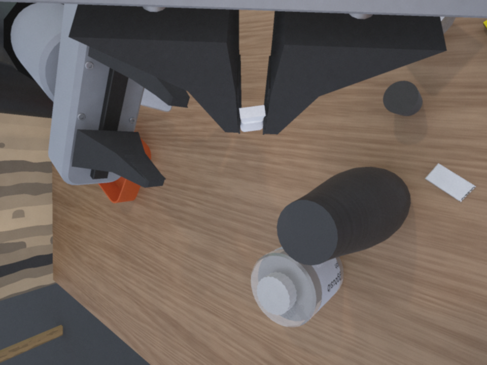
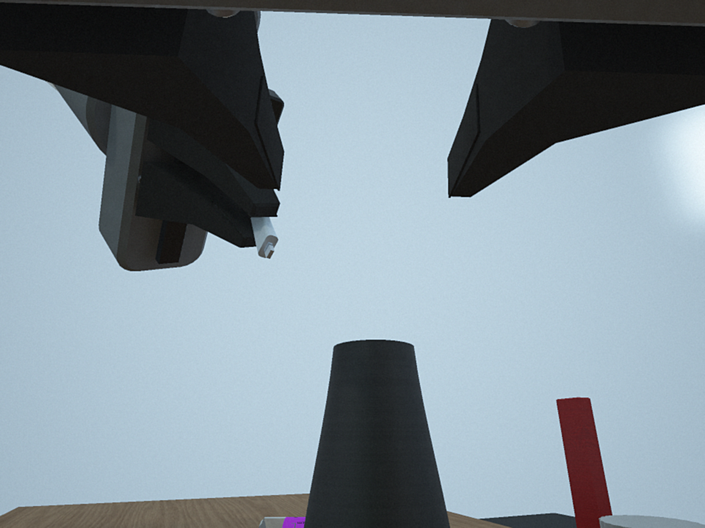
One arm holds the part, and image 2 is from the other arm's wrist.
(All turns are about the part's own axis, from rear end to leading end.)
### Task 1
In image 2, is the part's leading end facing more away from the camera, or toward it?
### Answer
Toward
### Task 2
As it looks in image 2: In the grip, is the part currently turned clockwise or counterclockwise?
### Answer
Clockwise
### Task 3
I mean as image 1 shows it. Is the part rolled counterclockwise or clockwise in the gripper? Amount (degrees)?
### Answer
10 degrees counterclockwise
